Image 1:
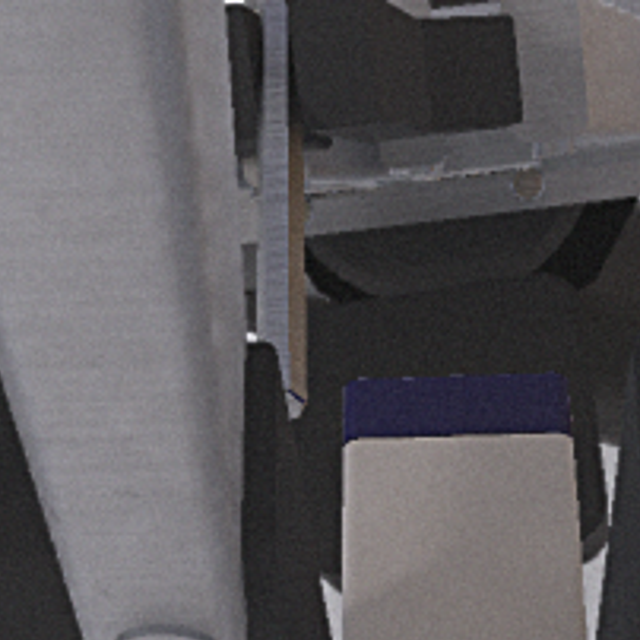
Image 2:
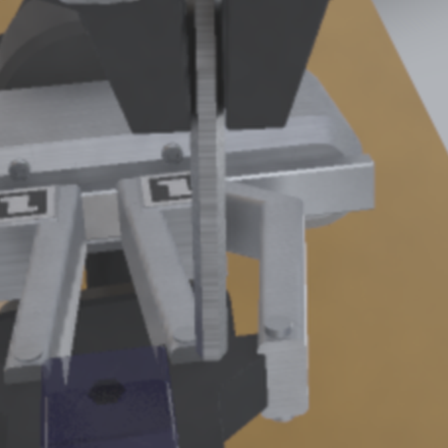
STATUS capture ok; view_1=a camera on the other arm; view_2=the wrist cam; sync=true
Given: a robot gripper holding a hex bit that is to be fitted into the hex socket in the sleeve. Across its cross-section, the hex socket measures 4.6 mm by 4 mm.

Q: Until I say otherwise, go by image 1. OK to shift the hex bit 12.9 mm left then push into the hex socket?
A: Not yet. That move goes the wrong way. Twist the hex bit 6 deg counterclockwise, as seen from its back end. Shift the hex bit 12.9 mm right. Then guide it straight in.
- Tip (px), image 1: (281, 407)
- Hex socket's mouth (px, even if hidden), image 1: (458, 443)
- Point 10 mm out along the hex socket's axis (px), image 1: (454, 341)
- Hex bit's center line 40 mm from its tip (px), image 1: (280, 48)
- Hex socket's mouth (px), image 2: (106, 391)
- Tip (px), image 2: (211, 352)
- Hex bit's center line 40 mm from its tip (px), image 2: (205, 48)
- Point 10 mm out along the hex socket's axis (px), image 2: (98, 324)
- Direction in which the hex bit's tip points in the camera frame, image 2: [0.02, 0.91, 0.42]
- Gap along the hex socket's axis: 3.6 mm
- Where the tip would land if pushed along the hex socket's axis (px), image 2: (212, 375)
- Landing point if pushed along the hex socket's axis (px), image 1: (280, 445)
